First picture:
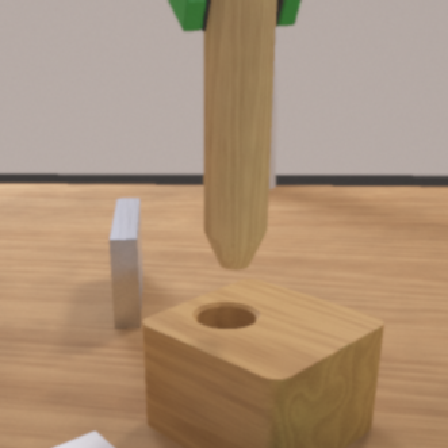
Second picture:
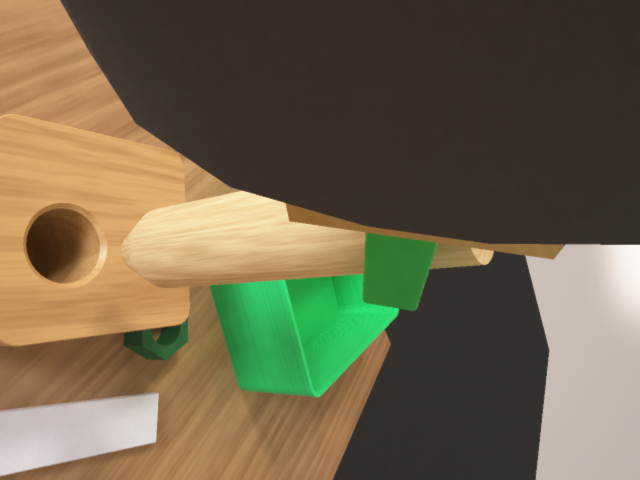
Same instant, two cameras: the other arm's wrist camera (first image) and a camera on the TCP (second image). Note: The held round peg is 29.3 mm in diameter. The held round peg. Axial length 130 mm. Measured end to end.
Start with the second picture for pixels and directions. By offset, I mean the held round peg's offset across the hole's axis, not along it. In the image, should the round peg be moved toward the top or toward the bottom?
Top
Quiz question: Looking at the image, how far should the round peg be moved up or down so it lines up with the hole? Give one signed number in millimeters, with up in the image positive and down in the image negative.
+6.8 mm
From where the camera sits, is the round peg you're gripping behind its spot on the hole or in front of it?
Behind
